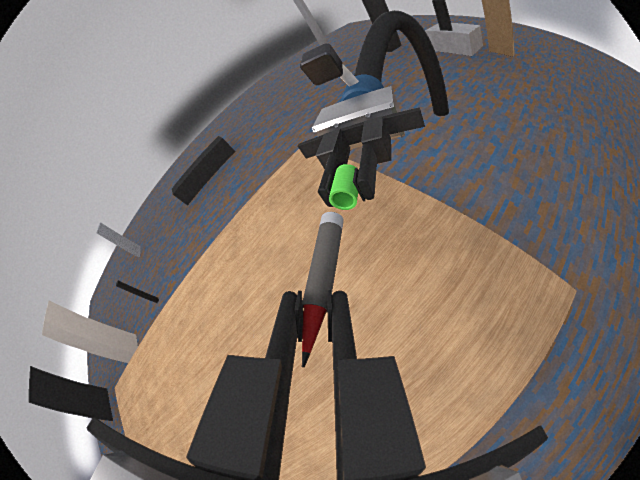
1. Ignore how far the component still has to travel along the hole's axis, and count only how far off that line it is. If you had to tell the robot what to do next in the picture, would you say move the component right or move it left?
I'd say move it right.
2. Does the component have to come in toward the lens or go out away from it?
out
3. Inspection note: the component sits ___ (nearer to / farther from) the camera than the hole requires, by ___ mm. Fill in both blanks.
Nearer to, 2.4 mm
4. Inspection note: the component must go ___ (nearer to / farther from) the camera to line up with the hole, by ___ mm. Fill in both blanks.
Farther from, 2.4 mm
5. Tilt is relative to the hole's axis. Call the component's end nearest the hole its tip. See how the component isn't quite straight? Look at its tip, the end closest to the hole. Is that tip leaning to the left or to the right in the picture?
Left
